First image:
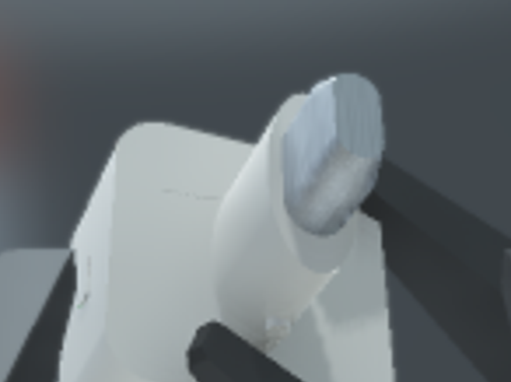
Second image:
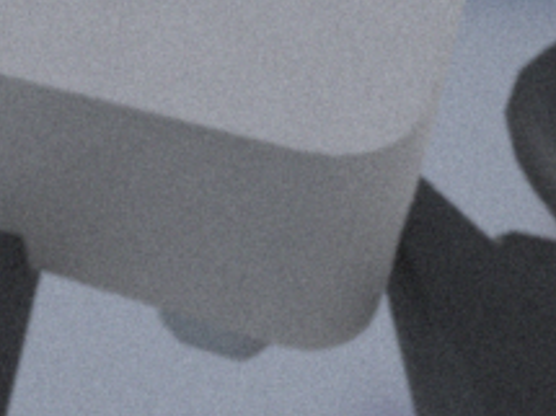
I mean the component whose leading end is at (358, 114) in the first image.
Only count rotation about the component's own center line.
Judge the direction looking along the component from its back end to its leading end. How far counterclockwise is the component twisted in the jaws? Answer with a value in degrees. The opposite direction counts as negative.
-21
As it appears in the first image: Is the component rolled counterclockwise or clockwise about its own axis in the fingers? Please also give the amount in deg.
Counterclockwise, 21°
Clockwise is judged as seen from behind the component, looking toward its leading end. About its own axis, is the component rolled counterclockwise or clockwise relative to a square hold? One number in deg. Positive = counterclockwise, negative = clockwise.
-21
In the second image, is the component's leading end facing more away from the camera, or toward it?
Away
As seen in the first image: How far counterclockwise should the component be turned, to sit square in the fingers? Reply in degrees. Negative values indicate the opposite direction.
-21
